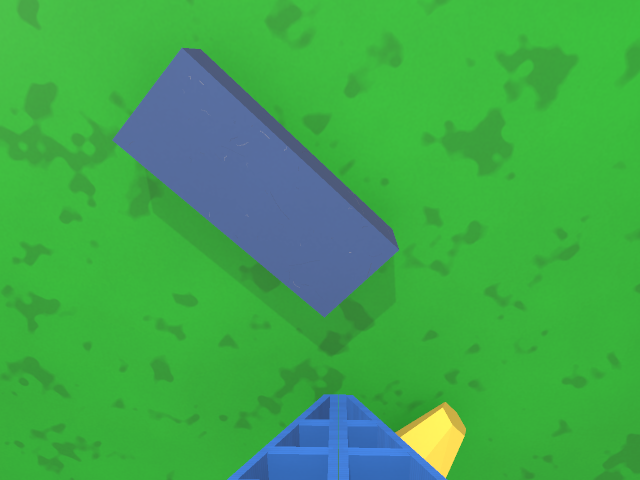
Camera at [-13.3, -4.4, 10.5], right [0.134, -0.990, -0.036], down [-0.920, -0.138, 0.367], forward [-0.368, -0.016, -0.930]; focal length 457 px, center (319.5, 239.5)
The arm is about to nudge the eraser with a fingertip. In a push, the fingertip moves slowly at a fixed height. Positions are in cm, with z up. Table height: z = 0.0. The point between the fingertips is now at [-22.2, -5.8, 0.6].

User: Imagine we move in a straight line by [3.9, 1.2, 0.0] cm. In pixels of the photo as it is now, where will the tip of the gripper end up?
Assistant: [311, 278]

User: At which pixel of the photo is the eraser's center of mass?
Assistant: [265, 188]

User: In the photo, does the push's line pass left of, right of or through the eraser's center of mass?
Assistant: Right of it

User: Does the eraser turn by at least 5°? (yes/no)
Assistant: yes
